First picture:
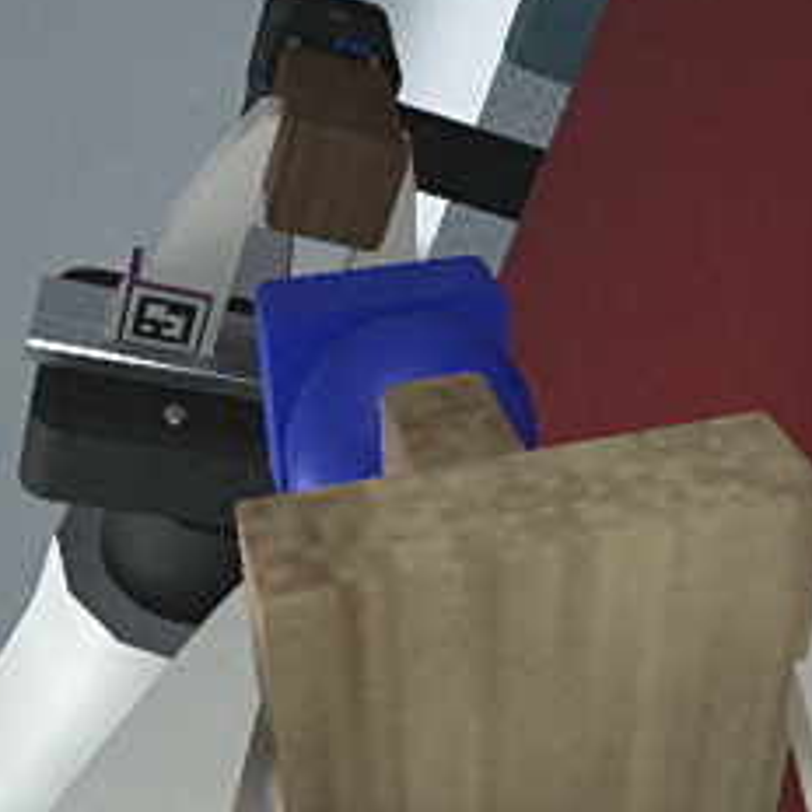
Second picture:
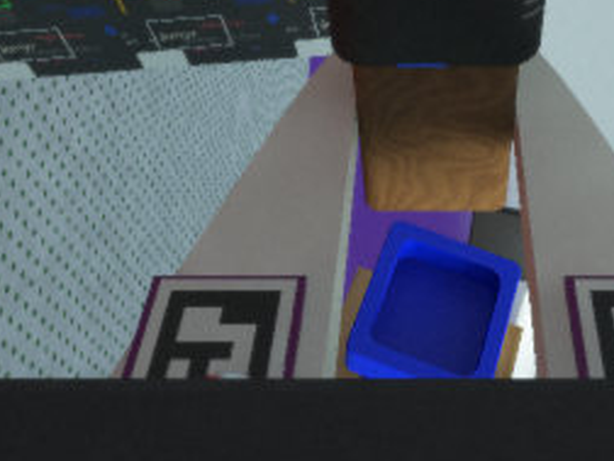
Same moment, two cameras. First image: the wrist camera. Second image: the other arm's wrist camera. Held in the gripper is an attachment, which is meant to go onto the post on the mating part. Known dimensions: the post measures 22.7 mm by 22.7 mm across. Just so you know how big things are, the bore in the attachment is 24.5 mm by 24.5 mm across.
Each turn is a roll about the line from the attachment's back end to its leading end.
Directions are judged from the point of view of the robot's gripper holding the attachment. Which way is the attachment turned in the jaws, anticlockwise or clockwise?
clockwise
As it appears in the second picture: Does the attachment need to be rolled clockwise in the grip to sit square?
yes
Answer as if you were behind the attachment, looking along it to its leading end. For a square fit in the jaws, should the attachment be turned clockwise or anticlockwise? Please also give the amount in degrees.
anticlockwise, 2°
